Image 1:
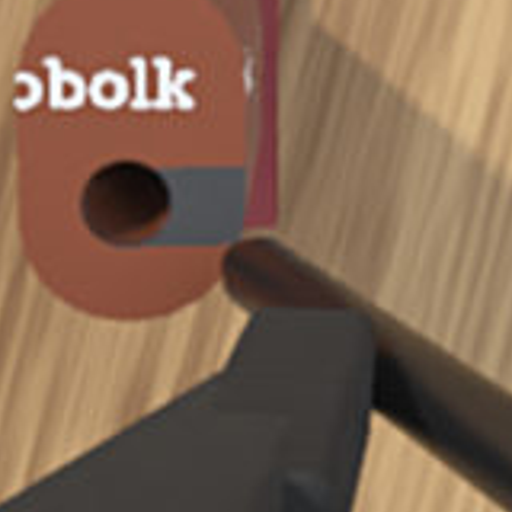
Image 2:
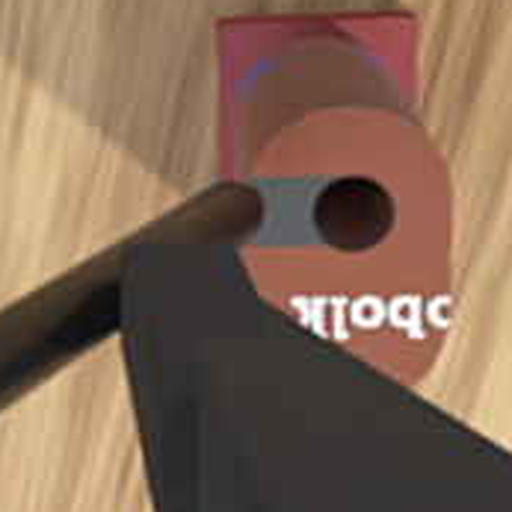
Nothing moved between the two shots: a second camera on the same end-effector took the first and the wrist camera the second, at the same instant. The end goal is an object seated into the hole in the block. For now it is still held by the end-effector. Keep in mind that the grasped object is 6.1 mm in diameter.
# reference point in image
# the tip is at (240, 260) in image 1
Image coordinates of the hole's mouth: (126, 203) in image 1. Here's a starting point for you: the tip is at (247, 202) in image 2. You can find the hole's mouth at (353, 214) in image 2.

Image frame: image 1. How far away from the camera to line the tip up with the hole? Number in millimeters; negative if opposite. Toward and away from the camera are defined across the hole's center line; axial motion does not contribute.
-0.2
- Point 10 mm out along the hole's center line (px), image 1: (111, 234)
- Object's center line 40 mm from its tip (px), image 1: (480, 430)
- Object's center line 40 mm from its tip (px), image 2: (20, 346)
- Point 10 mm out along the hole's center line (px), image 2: (365, 247)
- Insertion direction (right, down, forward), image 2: [0.14, -0.30, 0.94]
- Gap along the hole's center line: 6.7 mm
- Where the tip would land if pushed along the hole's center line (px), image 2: (244, 182)
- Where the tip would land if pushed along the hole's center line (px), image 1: (244, 238)
